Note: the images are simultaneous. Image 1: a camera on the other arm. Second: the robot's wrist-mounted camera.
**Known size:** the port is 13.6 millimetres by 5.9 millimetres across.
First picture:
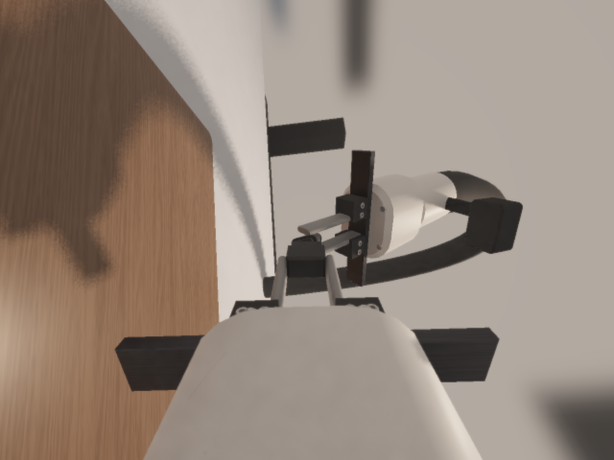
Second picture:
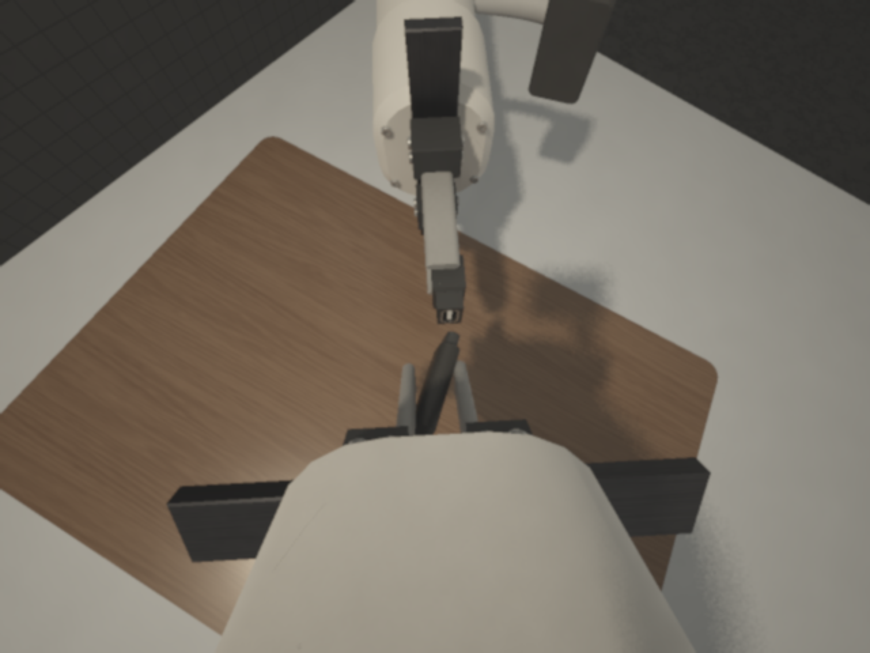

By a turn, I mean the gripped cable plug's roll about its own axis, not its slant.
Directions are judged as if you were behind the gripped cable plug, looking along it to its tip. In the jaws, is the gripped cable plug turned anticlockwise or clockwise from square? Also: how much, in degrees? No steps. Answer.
clockwise, 14 degrees
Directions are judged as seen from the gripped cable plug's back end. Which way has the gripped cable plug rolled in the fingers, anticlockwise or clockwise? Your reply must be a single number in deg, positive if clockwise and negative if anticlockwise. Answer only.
14
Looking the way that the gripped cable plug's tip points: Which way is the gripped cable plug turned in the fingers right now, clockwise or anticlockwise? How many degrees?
clockwise, 14 degrees
